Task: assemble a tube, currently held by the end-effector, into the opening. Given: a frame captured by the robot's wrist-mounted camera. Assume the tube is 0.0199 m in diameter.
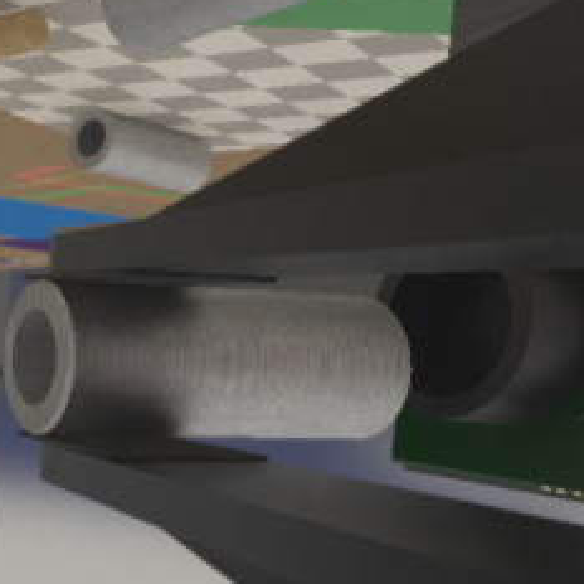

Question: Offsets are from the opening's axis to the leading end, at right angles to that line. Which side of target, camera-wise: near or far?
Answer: Far.
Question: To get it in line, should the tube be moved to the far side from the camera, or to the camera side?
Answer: To the camera side, 6 mm.
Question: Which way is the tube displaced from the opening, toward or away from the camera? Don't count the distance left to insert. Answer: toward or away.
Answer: away
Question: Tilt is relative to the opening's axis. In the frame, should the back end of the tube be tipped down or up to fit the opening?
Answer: up
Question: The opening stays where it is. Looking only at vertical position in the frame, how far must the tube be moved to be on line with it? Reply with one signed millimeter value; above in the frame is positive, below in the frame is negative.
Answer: +8 mm
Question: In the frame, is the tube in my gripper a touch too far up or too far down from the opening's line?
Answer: down
